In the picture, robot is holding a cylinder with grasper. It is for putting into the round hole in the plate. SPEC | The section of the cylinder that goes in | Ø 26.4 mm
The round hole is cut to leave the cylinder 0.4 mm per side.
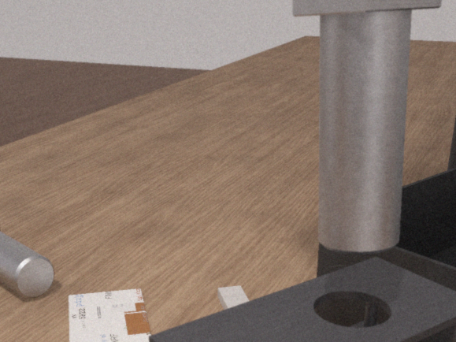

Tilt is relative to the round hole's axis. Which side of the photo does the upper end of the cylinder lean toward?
The left.

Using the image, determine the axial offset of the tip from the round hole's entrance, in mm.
24.9

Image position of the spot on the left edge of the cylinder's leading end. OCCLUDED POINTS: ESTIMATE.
(322, 242)

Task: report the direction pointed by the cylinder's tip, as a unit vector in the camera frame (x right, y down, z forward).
[0.05, 0.92, 0.38]

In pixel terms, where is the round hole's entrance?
(352, 308)

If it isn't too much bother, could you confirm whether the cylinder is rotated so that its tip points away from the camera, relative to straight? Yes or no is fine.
No

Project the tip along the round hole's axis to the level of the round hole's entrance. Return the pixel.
(351, 308)

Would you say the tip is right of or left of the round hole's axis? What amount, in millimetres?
0.2 mm left

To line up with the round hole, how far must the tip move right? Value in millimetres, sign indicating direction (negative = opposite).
+0.2

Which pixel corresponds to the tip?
(358, 243)

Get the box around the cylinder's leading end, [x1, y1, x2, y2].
[322, 232, 394, 254]
